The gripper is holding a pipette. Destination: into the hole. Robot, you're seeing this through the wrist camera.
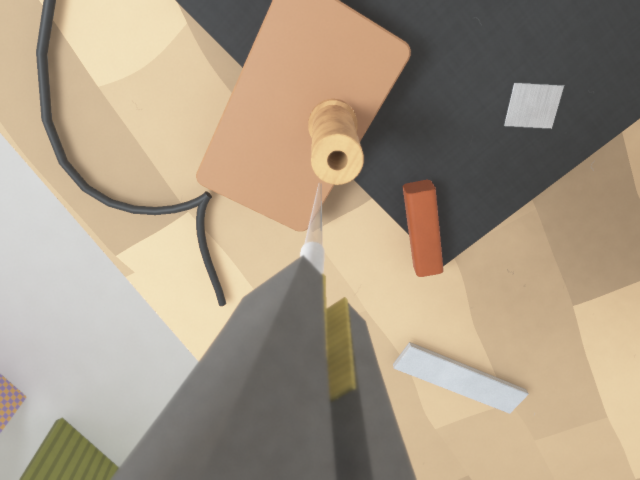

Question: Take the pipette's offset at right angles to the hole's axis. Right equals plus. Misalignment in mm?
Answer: -7.3 mm
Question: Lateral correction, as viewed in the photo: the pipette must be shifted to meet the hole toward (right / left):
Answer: Right
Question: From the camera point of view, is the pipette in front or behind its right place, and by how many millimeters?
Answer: Behind, 8.8 mm
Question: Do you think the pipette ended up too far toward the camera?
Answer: No
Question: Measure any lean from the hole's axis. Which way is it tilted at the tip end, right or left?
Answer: right
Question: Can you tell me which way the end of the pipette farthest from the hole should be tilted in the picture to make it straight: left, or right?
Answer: Right
